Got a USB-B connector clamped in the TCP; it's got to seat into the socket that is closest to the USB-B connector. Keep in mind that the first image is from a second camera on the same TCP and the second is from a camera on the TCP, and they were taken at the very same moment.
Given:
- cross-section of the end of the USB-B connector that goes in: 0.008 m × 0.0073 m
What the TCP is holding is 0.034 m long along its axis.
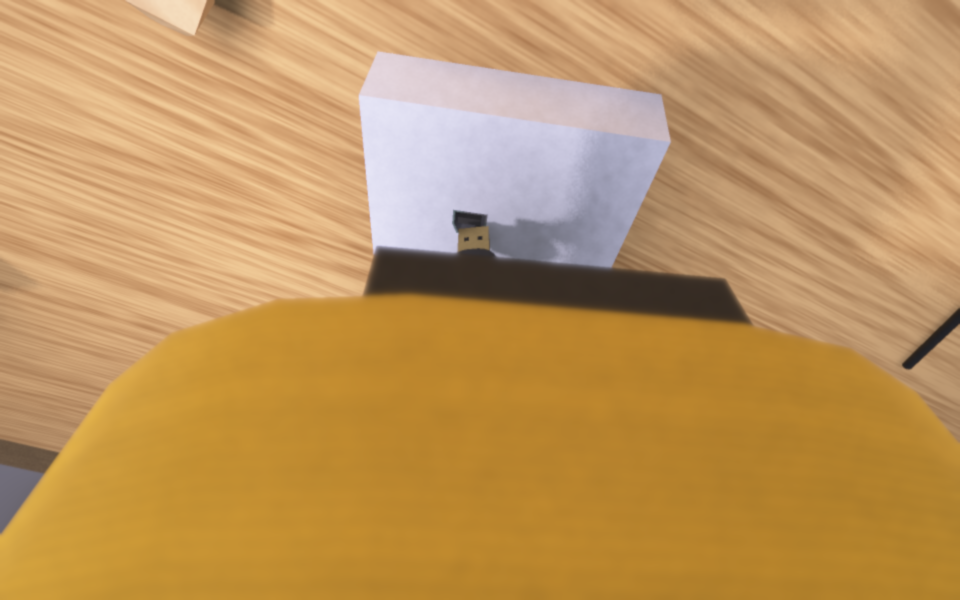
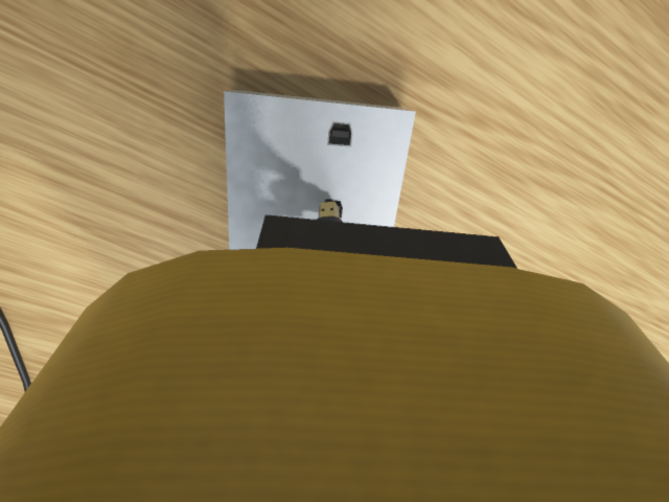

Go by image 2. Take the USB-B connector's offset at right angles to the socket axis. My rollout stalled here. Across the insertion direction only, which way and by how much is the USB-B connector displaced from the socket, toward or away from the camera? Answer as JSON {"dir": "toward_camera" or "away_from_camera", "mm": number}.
{"dir": "toward_camera", "mm": 1.8}
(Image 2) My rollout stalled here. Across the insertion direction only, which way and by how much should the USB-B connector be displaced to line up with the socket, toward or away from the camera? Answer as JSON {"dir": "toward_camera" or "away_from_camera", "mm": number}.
{"dir": "away_from_camera", "mm": 1.8}
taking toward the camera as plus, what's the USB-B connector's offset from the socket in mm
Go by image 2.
+1.8 mm
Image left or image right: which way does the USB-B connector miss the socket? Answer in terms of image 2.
Image left
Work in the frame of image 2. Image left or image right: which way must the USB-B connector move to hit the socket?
Image right
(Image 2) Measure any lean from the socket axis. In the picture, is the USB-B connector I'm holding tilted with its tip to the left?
No
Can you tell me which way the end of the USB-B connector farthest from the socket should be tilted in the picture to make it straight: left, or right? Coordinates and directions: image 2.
Right
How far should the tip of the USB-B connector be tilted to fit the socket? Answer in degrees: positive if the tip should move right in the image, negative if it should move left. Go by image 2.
-9°
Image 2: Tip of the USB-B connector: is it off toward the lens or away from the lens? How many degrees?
Toward the lens, 11°
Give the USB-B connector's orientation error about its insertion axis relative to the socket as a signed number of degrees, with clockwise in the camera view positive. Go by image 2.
-12°
